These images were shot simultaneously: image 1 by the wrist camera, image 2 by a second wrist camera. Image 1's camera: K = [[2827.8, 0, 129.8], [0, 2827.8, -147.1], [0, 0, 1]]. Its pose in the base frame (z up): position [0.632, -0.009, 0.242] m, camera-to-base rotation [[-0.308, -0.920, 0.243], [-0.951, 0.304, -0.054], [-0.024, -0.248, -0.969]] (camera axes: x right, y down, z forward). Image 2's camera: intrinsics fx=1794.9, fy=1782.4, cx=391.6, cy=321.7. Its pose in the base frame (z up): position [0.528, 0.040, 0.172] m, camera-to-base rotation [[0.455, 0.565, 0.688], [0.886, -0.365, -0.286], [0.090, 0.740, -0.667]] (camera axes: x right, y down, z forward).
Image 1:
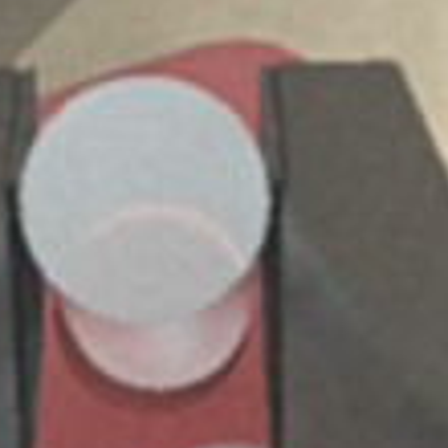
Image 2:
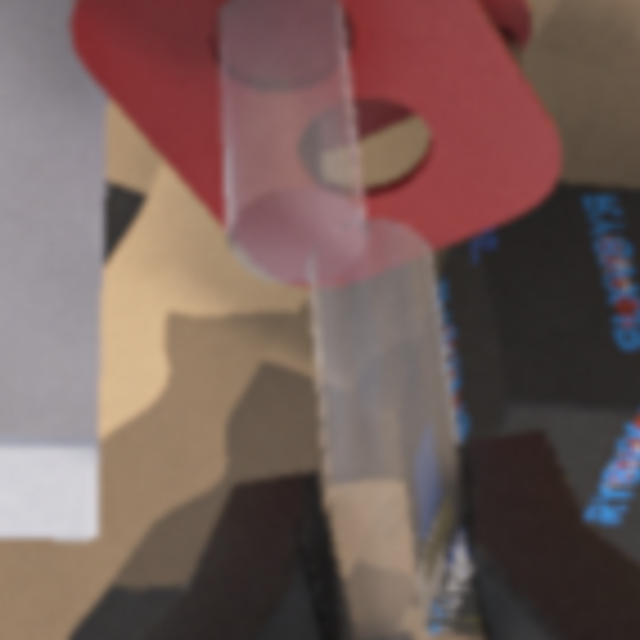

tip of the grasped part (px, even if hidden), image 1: (159, 296)
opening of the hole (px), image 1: (151, 314)
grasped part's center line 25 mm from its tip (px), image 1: (153, 257)
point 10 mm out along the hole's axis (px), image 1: (149, 302)
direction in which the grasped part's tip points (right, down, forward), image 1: [0.02, 0.25, 0.97]
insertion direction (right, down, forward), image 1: [0.02, 0.25, 0.97]
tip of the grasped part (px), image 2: (369, 258)
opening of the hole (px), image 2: (364, 149)
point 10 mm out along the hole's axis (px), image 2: (372, 212)
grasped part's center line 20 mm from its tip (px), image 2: (386, 405)
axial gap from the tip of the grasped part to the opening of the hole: 17.0 mm
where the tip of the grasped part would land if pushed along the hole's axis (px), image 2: (357, 148)
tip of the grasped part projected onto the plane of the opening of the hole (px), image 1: (162, 317)
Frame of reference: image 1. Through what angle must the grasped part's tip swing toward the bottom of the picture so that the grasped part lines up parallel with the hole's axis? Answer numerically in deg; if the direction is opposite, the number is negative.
0
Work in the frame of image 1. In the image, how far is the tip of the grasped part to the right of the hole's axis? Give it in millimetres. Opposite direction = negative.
0.8
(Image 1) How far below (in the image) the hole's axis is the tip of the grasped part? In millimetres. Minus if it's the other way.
0.3
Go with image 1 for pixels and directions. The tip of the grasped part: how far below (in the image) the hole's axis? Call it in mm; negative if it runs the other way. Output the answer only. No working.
0.3
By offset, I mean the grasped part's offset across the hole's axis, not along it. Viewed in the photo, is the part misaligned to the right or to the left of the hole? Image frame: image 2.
Left
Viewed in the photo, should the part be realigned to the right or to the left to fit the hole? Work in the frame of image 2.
Right
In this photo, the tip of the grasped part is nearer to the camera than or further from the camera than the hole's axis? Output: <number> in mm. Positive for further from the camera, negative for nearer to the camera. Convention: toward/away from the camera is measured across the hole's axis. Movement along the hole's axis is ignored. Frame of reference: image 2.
-0.2
